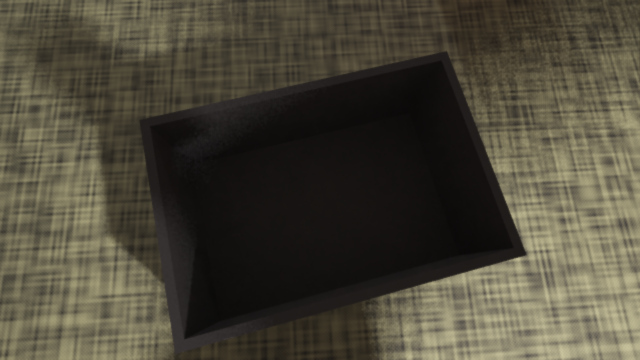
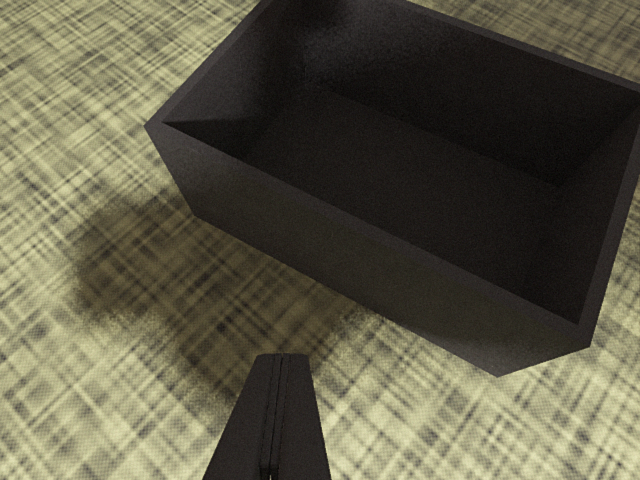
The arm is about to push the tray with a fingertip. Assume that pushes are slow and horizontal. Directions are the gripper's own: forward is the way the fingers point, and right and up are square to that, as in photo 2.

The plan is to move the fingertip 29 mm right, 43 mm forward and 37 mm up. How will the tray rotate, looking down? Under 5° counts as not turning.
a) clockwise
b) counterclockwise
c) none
c

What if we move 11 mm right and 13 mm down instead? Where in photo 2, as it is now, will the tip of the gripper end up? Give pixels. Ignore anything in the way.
(323, 394)

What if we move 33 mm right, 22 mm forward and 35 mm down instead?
(385, 394)

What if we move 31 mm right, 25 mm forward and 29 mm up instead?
(388, 225)

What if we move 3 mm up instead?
(282, 349)

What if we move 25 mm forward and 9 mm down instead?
(289, 329)

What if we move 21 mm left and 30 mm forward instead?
(227, 299)

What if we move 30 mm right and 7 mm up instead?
(394, 336)
